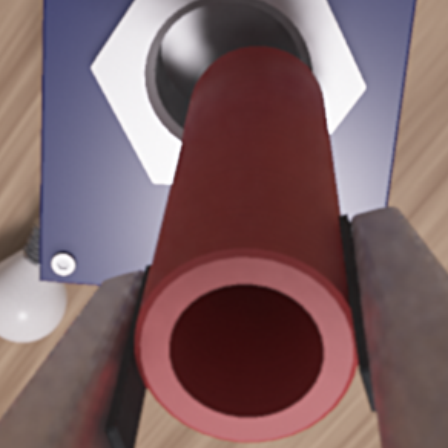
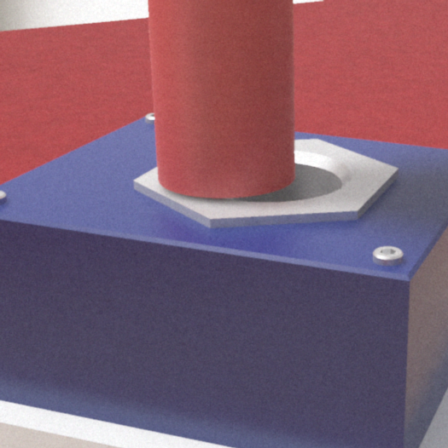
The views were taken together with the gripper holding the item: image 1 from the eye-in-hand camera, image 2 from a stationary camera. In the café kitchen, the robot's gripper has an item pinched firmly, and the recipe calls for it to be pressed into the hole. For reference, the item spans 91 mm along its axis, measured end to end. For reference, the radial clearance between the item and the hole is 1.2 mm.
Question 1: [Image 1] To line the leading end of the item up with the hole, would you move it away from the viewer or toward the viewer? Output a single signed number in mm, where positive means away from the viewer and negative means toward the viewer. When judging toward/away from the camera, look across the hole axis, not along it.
-7
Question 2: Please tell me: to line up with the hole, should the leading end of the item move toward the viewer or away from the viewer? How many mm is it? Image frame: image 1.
7 mm toward
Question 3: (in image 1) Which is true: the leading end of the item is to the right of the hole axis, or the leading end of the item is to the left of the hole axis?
Right
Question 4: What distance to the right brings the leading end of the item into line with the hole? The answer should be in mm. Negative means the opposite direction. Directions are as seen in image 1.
-6
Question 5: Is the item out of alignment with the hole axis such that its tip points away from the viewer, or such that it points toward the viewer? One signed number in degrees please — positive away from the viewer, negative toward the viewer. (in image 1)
-1
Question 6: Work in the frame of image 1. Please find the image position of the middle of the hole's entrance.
(228, 77)
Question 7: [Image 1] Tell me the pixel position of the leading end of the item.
(257, 112)
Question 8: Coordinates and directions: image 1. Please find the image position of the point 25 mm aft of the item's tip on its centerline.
(255, 156)
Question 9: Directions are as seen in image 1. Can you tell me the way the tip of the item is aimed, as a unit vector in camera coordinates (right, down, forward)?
[0.07, -0.37, 0.93]
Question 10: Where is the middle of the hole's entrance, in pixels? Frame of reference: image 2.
(270, 174)
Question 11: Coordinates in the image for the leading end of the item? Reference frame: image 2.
(227, 177)
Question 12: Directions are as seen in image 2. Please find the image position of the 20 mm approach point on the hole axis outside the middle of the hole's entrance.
(268, 78)
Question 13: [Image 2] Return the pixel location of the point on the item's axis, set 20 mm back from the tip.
(224, 78)
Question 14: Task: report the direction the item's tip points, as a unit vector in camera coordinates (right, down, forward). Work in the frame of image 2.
[-0.03, 0.94, 0.34]
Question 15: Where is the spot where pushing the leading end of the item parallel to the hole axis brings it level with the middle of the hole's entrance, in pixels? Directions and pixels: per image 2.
(227, 179)
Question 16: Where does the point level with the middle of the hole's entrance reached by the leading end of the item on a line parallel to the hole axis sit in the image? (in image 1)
(257, 111)
